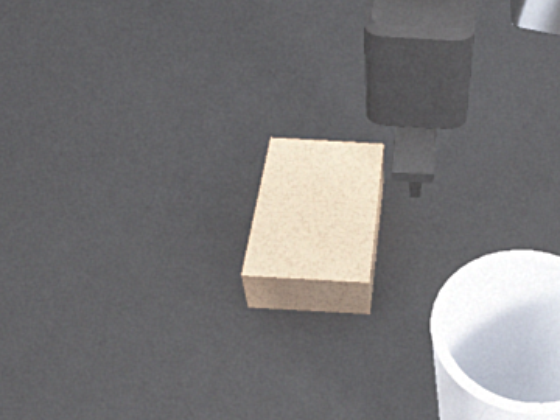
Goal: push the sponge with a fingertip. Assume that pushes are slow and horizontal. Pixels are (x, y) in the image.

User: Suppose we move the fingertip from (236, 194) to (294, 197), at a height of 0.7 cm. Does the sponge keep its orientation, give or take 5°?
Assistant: No
